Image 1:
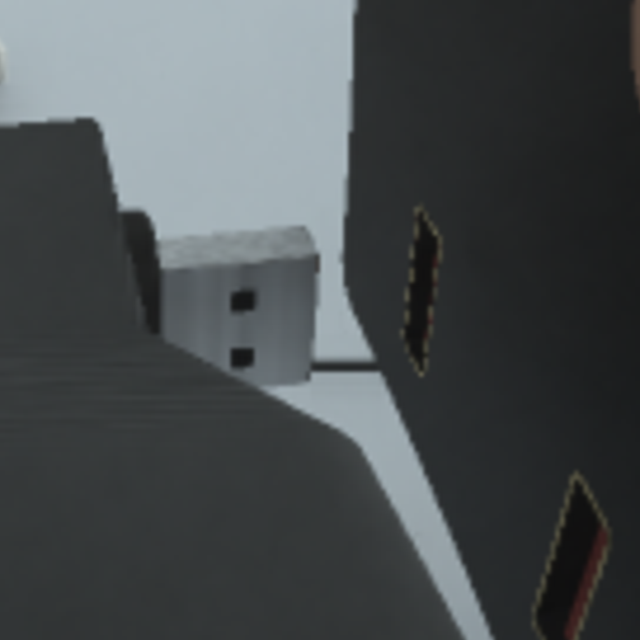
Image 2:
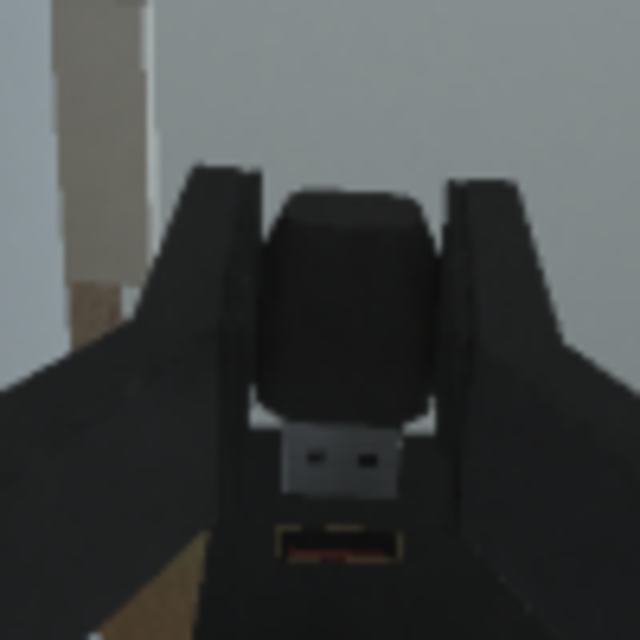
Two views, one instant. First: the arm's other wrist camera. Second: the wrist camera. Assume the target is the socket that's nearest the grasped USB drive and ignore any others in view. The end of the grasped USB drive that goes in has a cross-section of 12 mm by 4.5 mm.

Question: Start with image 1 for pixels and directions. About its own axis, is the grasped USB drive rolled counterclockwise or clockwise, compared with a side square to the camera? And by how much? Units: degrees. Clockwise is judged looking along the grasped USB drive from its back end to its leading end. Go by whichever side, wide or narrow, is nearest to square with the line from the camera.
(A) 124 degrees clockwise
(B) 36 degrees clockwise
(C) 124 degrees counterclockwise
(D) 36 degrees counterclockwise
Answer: B
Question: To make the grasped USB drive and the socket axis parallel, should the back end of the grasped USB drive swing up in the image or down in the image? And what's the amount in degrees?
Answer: 0 degrees
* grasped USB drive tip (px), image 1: (309, 305)
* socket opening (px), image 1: (421, 292)
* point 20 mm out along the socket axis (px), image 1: (171, 318)
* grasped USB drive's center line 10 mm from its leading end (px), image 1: (181, 318)
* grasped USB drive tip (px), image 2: (340, 485)
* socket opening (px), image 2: (337, 544)
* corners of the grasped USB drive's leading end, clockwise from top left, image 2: (283, 469), (398, 475), (398, 500), (281, 494)
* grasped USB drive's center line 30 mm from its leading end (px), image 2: (350, 260)
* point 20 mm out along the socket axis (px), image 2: (343, 408)
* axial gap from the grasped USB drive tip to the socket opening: 9.2 mm
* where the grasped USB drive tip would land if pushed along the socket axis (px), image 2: (337, 545)
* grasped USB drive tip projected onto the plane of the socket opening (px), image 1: (422, 293)
